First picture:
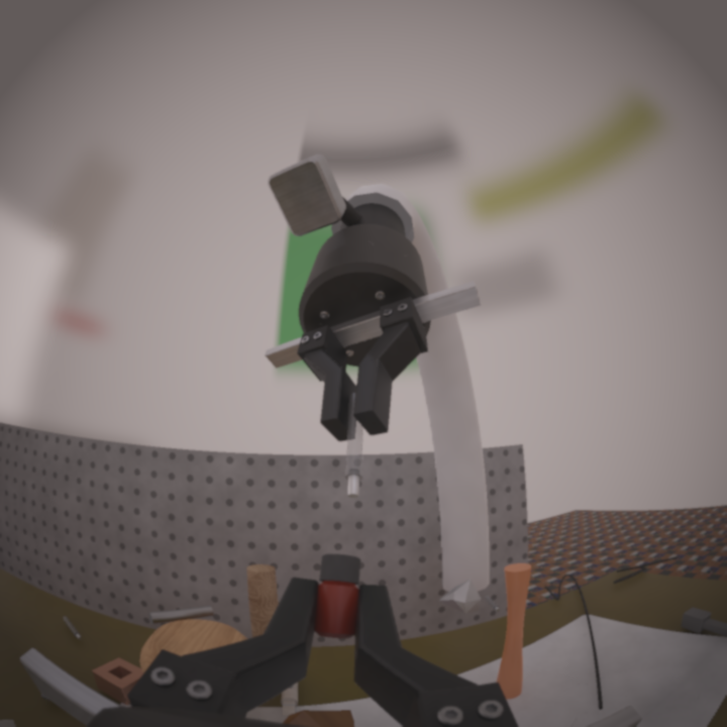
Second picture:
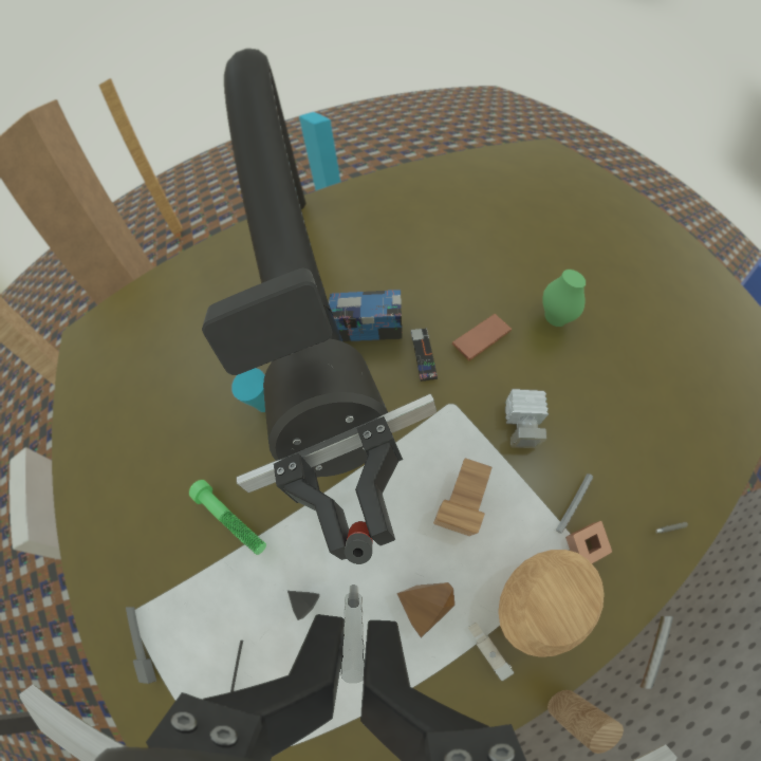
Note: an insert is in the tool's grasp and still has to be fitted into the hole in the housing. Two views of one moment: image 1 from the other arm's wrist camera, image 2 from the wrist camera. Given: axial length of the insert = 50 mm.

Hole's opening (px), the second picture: [358, 552]
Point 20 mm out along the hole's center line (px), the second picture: [355, 572]

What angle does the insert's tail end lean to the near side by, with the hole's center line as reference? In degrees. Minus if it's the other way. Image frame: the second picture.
-1
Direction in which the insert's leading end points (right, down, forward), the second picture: [-0.06, 0.04, 1.00]
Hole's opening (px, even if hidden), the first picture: [341, 557]
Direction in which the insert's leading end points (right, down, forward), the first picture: [-0.01, 0.68, -0.73]
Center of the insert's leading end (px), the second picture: [353, 588]

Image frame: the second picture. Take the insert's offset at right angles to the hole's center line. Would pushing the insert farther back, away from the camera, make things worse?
Yes
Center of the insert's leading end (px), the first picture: [353, 495]

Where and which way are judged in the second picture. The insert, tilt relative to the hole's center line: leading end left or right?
Left

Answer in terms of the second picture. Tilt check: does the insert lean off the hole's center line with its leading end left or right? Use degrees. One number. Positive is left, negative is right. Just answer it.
4
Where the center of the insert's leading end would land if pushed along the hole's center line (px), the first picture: [347, 560]
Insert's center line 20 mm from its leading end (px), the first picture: [354, 451]
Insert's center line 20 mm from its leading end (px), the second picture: [353, 617]
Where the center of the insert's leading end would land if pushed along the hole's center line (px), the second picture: [357, 561]

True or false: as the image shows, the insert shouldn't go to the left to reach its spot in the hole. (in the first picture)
False
